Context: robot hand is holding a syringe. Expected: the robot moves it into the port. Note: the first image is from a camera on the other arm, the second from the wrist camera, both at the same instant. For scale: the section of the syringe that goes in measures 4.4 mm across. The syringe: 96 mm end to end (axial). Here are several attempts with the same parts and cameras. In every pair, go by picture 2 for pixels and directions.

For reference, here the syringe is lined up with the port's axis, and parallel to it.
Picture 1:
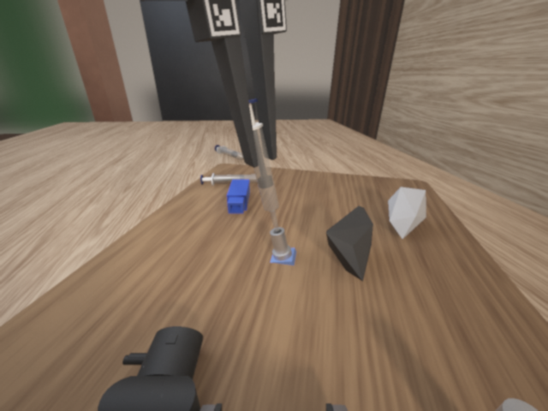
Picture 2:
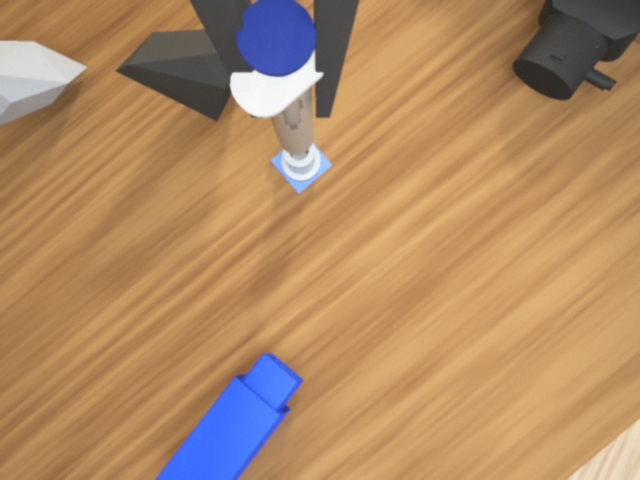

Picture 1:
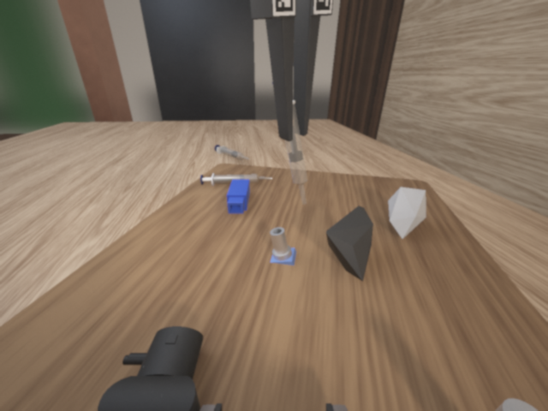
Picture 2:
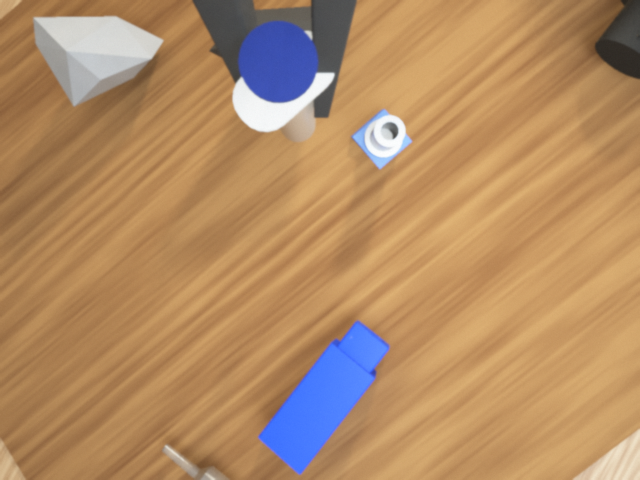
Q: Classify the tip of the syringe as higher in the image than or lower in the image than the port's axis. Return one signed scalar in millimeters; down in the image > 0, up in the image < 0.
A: 1.7
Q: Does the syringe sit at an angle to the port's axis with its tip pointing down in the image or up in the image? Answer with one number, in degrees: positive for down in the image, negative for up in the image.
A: -1.0
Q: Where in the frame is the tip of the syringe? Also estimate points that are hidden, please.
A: (300, 132)
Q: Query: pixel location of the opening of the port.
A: (389, 131)
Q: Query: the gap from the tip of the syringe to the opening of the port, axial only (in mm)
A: 8.9
